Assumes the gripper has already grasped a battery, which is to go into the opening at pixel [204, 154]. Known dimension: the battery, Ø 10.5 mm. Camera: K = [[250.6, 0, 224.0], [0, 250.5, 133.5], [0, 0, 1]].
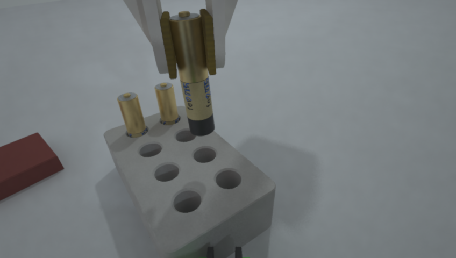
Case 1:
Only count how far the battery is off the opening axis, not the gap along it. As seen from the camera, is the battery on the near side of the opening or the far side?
near
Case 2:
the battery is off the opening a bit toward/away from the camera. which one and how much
toward, 9.6 mm
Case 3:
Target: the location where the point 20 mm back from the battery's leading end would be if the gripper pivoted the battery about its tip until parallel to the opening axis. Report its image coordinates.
(197, 85)
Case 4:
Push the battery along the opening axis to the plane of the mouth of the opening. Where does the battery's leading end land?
(206, 167)
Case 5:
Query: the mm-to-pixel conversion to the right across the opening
2.0
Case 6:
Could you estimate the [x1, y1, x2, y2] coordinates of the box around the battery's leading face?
[190, 122, 214, 136]
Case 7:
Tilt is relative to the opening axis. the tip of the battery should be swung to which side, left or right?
left
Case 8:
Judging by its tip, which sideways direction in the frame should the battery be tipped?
Left
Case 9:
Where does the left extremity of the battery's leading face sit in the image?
(190, 131)
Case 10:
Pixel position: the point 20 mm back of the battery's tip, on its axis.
(195, 85)
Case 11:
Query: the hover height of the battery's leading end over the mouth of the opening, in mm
21.5 mm
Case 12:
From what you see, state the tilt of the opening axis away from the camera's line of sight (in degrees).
50 degrees
